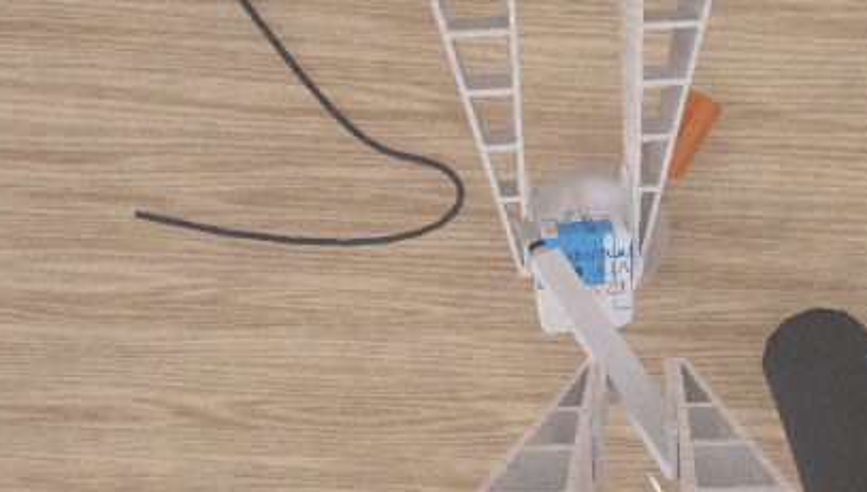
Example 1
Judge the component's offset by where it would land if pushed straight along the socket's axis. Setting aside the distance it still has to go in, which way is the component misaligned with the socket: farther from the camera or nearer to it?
Nearer
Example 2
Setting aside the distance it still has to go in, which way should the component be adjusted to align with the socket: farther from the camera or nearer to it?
Farther
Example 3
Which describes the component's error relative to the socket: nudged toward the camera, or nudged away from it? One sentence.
It's nudged toward the camera.
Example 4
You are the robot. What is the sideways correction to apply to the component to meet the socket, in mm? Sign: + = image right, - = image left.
+12.0 mm
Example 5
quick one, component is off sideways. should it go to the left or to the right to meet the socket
to the right
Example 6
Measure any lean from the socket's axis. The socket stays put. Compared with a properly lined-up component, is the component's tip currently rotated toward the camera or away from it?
The tip is rotated 29° toward the camera.
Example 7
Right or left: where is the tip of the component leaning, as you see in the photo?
left
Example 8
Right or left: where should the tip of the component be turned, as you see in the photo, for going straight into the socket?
right
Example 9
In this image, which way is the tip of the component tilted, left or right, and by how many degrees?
Left, 16 degrees
